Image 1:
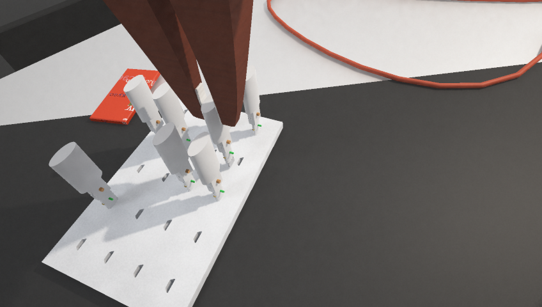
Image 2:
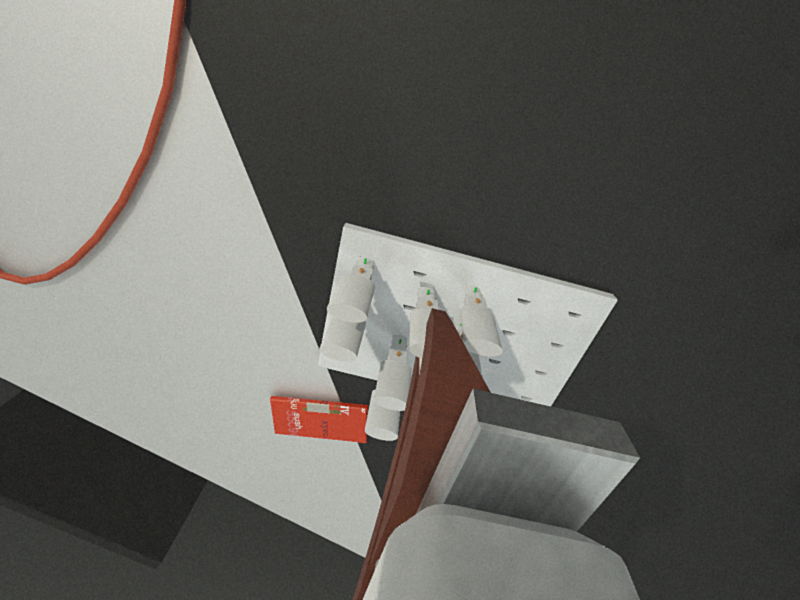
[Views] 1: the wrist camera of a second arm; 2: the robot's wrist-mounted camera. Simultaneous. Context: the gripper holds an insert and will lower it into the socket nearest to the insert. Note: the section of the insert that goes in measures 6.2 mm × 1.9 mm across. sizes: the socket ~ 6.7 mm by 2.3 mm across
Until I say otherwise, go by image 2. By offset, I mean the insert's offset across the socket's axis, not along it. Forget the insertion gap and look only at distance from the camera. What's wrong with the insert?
Too far from the camera.
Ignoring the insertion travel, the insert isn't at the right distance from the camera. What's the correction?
Bring it closer to the camera.
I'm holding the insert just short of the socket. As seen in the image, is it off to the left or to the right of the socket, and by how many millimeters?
To the right, 3.1 mm
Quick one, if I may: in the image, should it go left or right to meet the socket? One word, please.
left
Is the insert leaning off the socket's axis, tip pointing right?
No
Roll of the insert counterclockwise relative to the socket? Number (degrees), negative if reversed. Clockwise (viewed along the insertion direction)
+1
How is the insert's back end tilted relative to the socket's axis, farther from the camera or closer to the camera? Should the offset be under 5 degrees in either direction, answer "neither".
neither
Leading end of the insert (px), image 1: [231, 163]
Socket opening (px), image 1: [239, 161]
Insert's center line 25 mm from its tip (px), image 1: [222, 137]
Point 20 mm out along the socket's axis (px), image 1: [234, 139]
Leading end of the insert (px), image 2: [425, 284]
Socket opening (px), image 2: [419, 274]
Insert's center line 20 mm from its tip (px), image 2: [427, 306]
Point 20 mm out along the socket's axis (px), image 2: [418, 295]
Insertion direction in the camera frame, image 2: [0.07, -0.49, 0.87]
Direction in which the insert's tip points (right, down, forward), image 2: [0.03, -0.49, 0.87]
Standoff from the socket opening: 1.0 mm
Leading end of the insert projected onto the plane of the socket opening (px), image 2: [425, 283]
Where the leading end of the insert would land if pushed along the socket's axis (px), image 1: [231, 164]
